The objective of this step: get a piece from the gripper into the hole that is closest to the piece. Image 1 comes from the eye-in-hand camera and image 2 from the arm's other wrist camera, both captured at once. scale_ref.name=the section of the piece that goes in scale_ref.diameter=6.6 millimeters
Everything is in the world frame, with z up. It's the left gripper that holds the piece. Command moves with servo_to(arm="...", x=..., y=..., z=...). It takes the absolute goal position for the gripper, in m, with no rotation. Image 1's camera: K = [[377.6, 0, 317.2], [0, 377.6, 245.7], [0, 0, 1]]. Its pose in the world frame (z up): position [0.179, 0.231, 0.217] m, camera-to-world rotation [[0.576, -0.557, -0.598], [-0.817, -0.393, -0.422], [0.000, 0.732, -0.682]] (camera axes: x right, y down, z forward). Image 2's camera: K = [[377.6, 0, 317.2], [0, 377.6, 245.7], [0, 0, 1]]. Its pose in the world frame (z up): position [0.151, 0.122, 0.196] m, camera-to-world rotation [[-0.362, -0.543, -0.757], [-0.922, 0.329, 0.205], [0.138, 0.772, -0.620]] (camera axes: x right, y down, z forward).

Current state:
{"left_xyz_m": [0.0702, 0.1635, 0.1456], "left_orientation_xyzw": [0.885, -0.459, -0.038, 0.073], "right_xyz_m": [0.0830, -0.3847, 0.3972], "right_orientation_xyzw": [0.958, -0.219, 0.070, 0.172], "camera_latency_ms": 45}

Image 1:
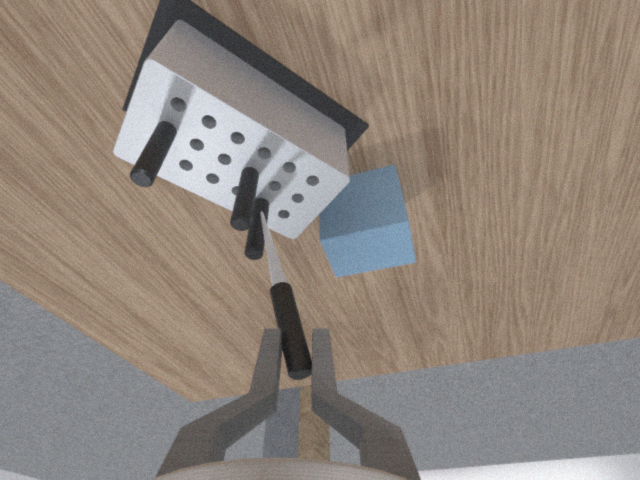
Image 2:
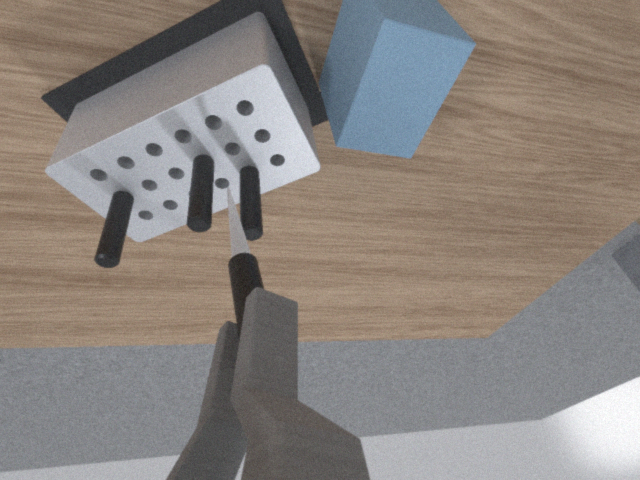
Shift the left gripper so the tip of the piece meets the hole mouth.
servo_to(arm="left", x=0.0734, y=0.1596, z=0.1246)
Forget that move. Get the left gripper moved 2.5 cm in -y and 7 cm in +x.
servo_to(arm="left", x=0.1402, y=0.1385, z=0.1456)
